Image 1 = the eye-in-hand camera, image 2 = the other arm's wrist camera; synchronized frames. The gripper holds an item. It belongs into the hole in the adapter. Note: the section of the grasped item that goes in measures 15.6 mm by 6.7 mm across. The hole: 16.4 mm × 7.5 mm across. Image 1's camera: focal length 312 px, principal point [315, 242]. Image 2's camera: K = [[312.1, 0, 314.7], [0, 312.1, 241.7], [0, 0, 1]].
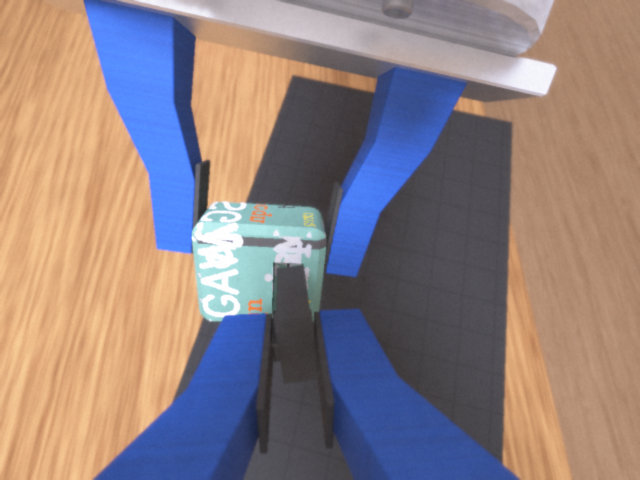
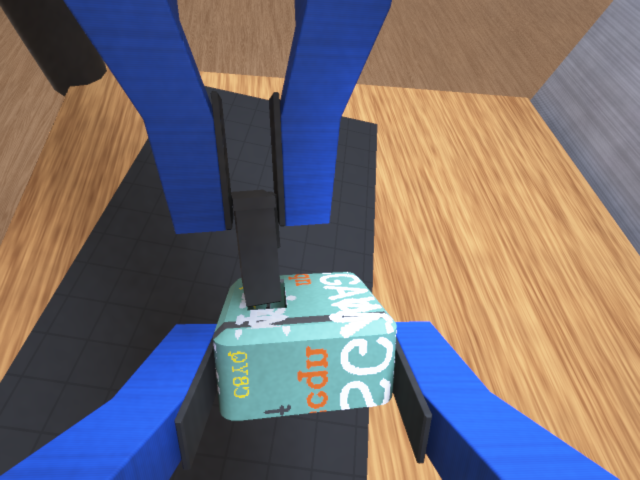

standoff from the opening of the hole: 1 mm
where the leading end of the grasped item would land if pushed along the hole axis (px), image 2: [259, 292]
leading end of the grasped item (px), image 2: [259, 290]
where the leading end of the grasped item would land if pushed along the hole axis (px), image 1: [293, 290]
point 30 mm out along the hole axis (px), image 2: [261, 146]
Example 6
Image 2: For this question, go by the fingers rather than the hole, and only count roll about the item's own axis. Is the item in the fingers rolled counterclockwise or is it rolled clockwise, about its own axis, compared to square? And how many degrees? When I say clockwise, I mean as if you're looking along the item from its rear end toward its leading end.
counterclockwise, 4°
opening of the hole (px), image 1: [287, 290]
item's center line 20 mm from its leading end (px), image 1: [297, 350]
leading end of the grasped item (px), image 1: [293, 292]
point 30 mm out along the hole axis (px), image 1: [281, 391]
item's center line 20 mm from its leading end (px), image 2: [250, 195]
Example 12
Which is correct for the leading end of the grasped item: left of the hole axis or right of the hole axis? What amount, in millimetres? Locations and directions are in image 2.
left, 2 mm
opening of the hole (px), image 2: [267, 292]
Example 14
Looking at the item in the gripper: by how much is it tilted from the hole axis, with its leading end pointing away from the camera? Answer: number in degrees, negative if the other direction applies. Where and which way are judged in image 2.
1
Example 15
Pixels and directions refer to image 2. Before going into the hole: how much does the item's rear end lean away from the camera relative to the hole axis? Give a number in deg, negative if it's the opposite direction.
-1
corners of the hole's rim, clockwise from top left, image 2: [252, 280], [283, 278], [287, 307], [247, 310]
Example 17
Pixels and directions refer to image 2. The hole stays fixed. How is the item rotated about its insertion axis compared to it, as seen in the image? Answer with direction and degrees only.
counterclockwise 8 degrees
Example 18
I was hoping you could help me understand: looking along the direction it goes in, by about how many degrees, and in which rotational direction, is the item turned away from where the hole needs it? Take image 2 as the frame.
8° counterclockwise
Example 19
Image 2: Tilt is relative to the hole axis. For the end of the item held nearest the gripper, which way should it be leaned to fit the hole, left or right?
right
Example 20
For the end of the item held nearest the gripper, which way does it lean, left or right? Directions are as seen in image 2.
left
